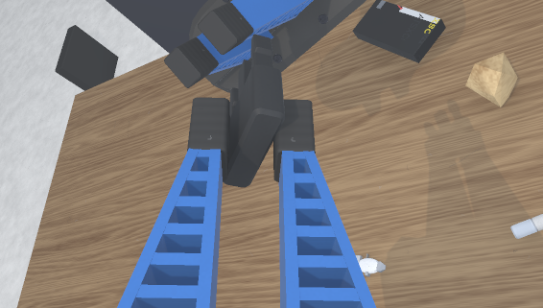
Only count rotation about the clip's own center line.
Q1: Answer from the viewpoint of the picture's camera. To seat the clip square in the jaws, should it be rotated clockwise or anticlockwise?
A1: anticlockwise
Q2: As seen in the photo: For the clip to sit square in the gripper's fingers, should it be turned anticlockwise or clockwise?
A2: anticlockwise
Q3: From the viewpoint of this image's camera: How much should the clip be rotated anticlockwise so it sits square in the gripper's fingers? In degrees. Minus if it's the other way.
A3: 17
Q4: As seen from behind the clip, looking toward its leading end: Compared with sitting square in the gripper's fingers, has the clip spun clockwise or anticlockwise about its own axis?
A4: clockwise
